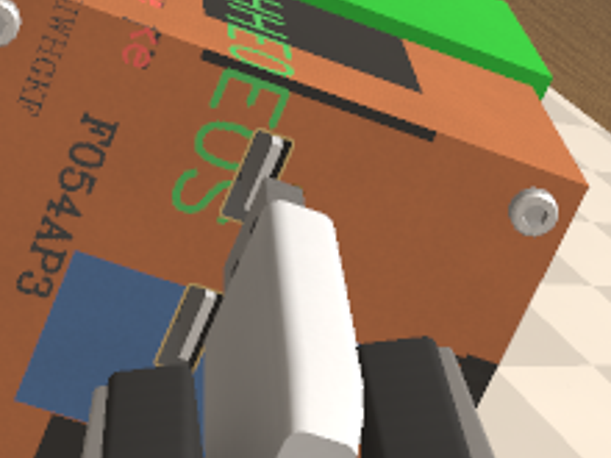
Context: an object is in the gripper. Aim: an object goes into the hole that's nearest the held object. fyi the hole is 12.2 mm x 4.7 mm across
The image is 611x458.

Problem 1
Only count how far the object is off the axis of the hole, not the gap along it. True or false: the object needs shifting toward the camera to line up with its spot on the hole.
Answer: False

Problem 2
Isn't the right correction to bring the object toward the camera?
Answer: No

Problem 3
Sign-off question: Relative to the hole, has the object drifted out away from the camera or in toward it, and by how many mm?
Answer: In toward the camera, 5.8 mm
